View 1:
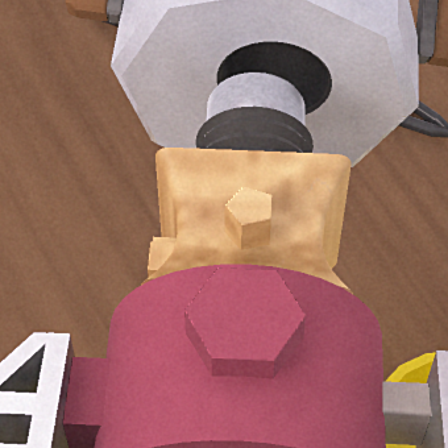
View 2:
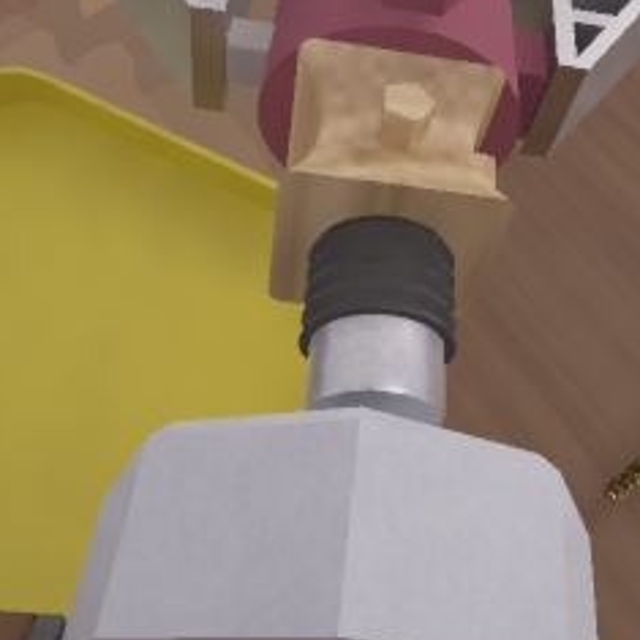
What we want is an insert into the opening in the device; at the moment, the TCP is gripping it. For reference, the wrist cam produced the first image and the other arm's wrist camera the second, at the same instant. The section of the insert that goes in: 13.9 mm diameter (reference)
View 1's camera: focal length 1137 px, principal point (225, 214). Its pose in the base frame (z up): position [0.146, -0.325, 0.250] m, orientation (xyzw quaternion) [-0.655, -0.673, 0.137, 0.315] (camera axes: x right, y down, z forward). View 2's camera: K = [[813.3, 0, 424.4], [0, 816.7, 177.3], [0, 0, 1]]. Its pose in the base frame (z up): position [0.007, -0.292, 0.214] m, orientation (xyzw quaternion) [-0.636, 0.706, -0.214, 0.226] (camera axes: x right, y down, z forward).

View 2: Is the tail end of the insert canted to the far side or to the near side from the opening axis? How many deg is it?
Near side, 1 deg
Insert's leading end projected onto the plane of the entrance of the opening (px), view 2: (367, 483)
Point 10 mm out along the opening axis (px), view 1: (269, 134)
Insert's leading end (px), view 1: (256, 104)
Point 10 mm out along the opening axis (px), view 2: (352, 388)
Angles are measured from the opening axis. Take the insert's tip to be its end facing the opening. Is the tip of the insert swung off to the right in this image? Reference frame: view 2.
Yes.
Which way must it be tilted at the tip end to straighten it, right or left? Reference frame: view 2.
left
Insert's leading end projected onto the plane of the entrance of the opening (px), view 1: (259, 72)
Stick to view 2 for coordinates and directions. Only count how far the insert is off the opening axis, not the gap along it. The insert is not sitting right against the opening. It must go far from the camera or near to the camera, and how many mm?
Far from the camera, by 1.7 mm.
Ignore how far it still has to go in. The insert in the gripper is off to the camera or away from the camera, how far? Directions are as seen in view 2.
To the camera, 1.7 mm.
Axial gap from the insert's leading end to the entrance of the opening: 6.2 mm
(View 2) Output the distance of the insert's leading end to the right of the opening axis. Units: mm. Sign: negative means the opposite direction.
2.4
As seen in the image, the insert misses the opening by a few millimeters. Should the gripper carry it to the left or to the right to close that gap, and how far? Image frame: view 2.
To the left, 2.4 mm
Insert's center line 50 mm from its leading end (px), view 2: (392, 63)
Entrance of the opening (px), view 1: (274, 82)
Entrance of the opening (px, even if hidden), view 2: (341, 487)
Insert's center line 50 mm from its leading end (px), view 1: (241, 425)
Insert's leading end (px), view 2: (373, 419)
